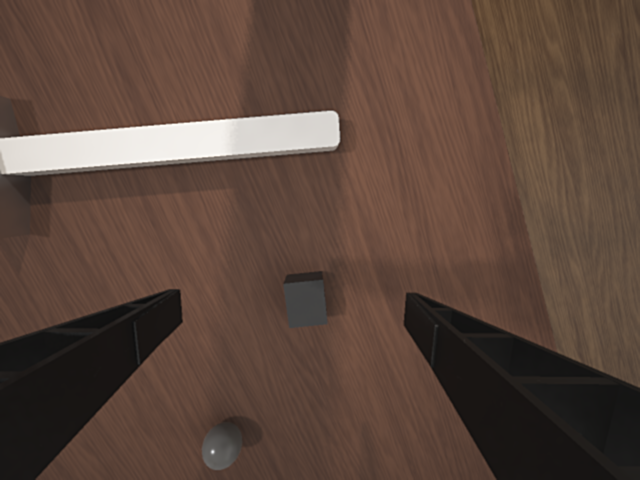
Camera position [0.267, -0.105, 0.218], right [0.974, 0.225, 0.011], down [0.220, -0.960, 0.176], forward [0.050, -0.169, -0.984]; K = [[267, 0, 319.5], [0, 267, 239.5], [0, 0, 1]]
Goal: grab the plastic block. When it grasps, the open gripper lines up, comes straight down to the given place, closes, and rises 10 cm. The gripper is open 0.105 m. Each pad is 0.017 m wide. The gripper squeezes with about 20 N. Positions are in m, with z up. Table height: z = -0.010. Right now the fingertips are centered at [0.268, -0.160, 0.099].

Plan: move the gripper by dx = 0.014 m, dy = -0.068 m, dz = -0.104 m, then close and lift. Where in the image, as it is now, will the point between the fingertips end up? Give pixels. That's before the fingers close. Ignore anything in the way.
[303, 331]

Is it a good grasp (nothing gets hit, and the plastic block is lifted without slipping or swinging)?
No

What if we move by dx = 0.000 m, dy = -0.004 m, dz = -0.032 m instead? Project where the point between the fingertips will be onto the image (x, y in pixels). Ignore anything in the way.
[297, 290]

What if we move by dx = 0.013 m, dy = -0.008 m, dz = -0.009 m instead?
[315, 320]

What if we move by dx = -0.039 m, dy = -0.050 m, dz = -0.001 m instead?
[195, 382]

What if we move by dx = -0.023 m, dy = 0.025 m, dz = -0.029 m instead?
[267, 235]
